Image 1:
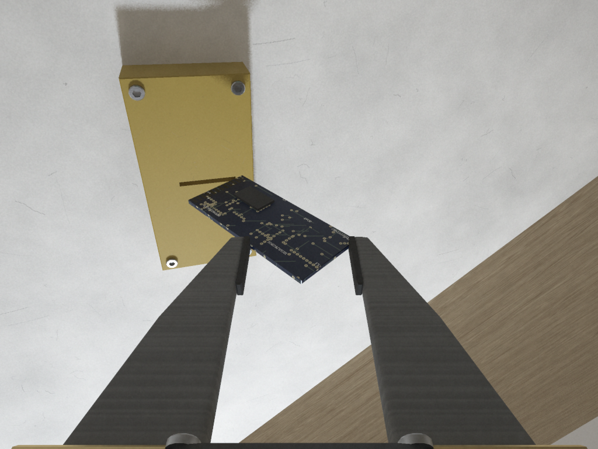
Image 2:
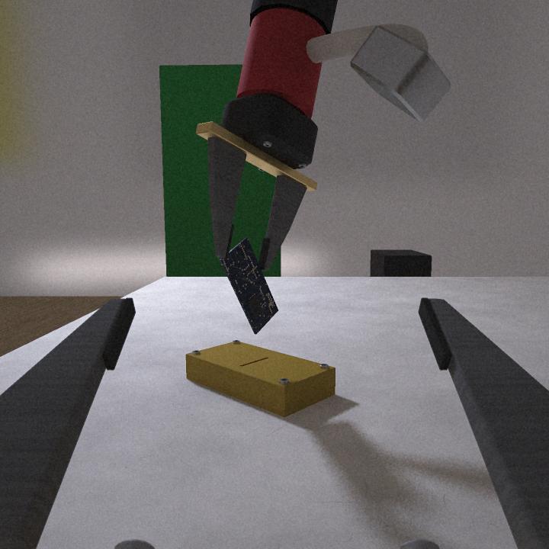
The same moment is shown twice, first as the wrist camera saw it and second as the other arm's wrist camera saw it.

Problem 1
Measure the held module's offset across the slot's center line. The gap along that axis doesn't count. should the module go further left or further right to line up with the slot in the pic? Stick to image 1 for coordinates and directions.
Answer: further left
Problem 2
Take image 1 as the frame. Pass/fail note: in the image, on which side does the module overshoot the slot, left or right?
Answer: Right
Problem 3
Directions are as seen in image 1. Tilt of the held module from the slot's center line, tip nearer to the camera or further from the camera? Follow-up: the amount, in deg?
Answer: 2° nearer
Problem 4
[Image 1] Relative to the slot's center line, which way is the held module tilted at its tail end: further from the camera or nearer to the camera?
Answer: Further
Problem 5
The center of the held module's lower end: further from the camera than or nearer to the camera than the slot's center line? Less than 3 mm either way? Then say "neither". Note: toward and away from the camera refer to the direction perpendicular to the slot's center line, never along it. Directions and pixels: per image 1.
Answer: Nearer
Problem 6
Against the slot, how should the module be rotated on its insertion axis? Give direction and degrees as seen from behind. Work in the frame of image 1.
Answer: Clockwise 2°
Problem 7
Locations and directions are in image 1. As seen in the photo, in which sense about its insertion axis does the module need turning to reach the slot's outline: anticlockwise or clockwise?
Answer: clockwise
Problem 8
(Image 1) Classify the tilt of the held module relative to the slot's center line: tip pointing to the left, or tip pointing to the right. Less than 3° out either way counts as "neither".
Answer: Left
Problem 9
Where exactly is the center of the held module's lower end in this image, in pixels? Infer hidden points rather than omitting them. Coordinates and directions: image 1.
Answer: (216, 188)
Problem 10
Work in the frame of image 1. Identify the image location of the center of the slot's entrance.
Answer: (208, 181)
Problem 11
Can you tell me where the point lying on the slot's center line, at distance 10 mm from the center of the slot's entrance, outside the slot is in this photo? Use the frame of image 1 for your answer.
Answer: (210, 192)
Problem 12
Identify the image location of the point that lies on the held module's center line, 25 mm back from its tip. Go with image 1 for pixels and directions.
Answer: (258, 215)
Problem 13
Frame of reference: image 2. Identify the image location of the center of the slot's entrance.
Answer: (254, 361)
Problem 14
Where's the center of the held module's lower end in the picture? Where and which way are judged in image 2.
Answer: (266, 322)
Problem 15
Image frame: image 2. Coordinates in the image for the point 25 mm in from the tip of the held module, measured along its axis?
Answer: (253, 292)
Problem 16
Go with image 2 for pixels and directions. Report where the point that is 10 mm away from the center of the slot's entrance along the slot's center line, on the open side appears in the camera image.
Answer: (254, 347)
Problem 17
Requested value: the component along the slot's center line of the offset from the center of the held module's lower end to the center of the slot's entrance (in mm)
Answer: 31
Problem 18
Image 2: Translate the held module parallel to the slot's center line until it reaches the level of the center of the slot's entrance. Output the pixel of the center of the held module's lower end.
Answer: (267, 366)
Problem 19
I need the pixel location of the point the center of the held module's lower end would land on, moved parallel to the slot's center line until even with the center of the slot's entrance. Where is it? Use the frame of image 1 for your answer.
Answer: (208, 154)
